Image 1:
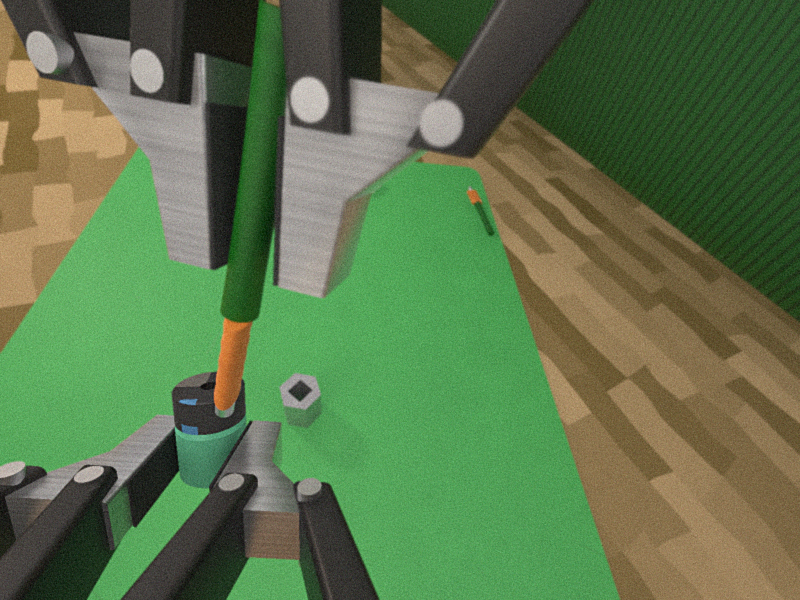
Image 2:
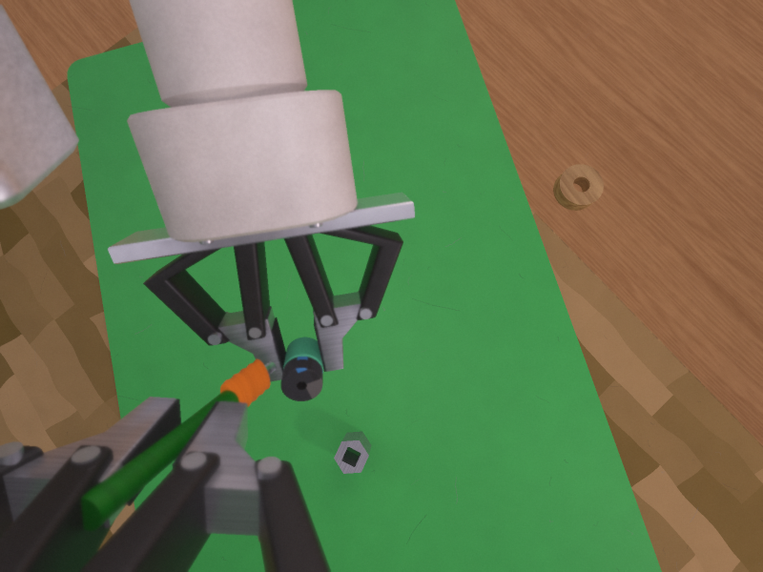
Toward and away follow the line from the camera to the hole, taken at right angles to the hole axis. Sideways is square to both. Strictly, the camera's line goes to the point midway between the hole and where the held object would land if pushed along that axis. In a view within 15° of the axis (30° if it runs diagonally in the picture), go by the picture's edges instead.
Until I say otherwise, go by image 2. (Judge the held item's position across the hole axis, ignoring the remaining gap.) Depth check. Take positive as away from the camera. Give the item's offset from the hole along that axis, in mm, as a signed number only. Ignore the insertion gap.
-8.1

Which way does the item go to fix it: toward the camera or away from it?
Away from the camera, 8.1 mm.

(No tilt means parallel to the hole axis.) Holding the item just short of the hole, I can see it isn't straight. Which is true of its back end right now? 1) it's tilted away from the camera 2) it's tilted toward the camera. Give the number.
2

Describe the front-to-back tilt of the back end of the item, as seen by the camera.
Leaning toward the camera

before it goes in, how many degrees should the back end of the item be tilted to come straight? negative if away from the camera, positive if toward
-10°

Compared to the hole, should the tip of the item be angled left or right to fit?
Left.

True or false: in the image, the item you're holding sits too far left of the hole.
True
